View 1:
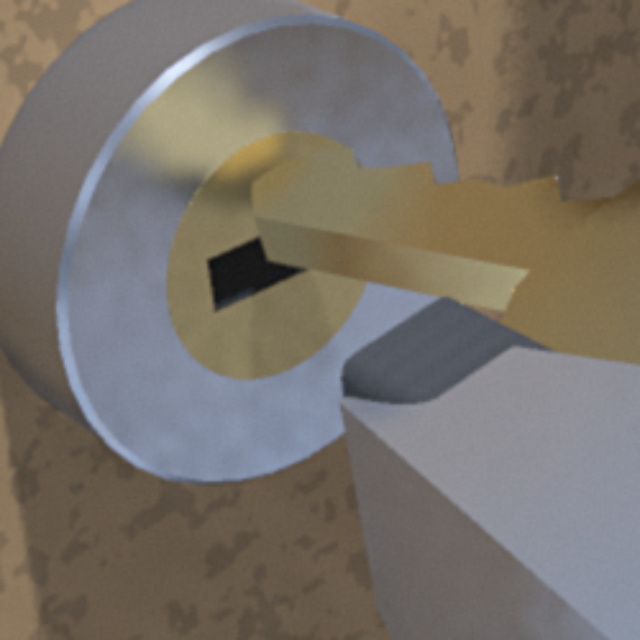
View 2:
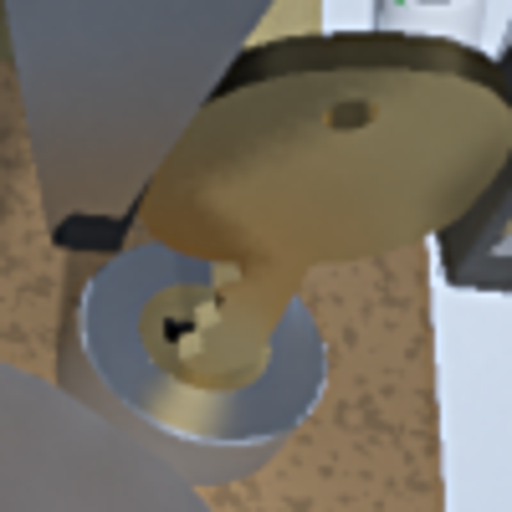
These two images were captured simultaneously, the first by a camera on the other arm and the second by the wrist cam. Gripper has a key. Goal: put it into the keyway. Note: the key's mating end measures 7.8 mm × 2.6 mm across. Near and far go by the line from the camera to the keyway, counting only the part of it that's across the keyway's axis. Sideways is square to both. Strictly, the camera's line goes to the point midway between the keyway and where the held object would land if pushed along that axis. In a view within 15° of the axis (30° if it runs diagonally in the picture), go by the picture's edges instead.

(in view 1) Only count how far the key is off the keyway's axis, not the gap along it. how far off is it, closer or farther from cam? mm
closer, 2.8 mm
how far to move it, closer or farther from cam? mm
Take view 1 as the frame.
farther, 2.8 mm
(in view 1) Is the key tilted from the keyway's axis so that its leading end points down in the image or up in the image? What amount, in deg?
Down, 11°
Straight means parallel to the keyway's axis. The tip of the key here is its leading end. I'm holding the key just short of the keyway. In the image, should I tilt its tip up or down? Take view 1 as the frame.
Up
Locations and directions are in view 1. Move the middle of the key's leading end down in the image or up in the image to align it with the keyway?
Down
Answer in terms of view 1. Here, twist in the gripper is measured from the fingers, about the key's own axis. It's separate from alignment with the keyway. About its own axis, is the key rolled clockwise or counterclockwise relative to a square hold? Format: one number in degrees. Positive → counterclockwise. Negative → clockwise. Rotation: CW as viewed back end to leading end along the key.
2
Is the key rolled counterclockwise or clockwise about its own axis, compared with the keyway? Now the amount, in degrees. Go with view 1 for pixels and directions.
Counterclockwise, 7°
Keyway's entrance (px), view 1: [275, 256]
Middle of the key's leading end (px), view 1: [275, 192]
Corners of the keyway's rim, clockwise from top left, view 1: [205, 259], [335, 201], [342, 253], [214, 313]
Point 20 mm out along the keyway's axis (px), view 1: [529, 394]
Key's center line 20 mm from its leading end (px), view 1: [566, 246]
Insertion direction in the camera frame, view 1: [-0.59, -0.25, 0.77]
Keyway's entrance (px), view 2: [204, 336]
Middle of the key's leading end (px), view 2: [206, 363]
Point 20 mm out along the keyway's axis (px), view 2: [287, 212]
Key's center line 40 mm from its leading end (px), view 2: [333, 126]
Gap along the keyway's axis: 0.8 mm
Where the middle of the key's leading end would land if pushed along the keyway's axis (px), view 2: [203, 367]
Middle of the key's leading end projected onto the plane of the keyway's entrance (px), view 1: [266, 188]
